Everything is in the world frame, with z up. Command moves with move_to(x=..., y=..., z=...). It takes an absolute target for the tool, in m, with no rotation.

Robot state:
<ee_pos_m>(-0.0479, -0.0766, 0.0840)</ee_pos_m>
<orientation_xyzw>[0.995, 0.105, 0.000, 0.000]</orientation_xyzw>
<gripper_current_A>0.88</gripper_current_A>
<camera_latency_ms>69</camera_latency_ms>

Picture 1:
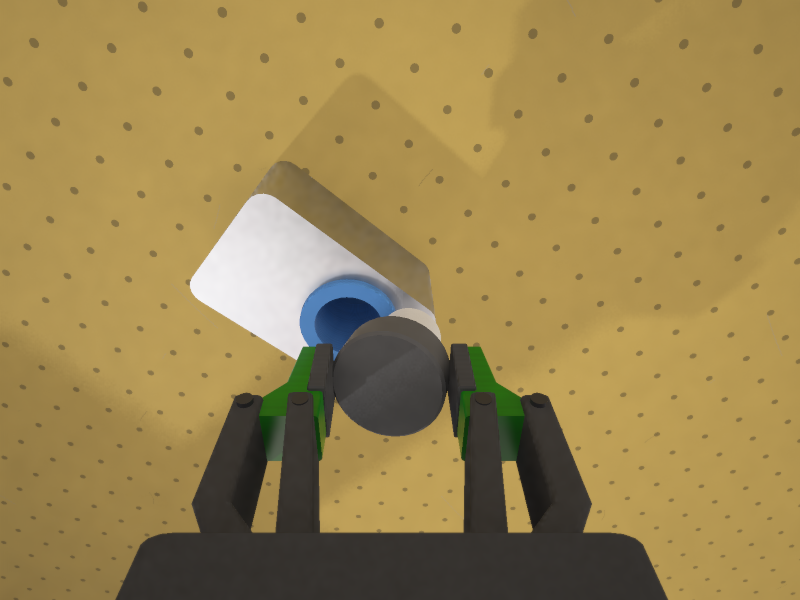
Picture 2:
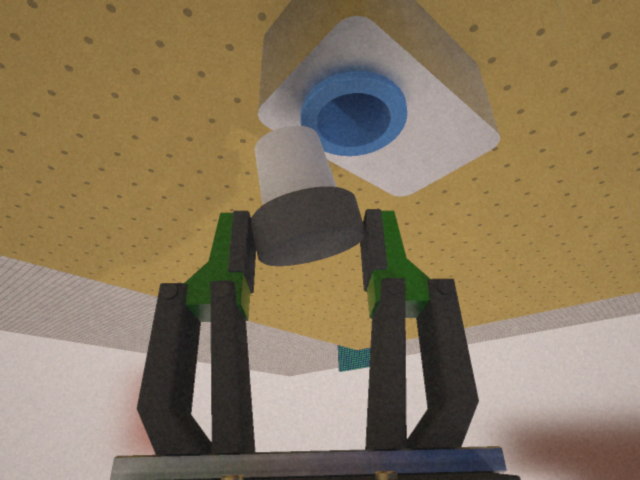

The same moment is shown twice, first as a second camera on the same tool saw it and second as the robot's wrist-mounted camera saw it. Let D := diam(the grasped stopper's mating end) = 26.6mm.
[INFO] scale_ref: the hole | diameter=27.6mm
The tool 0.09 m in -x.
move_to(x=-0.1379, y=-0.0766, z=0.0840)
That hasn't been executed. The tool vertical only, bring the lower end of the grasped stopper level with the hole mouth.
move_to(x=-0.0479, y=-0.0766, z=0.0746)
